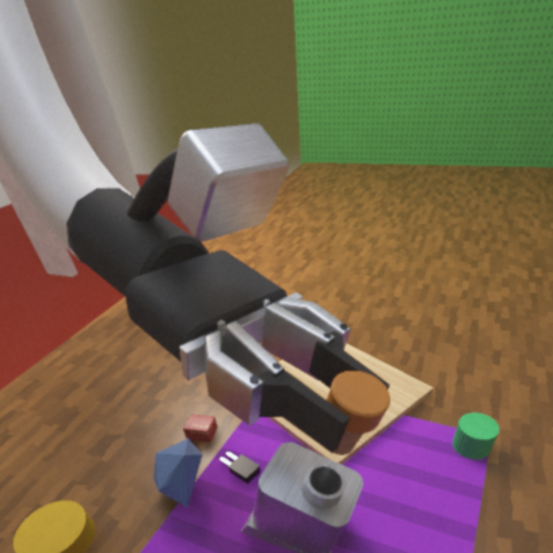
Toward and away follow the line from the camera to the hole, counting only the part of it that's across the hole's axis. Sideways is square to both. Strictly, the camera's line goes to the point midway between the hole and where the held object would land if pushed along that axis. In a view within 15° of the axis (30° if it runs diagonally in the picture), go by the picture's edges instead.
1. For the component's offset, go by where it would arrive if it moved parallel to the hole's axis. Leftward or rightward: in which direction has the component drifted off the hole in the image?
Leftward
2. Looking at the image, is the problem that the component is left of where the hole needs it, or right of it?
It's left of it.
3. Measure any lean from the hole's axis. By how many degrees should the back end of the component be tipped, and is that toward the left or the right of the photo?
2°, toward the left.
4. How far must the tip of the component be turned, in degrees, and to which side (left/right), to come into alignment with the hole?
2 degrees, right
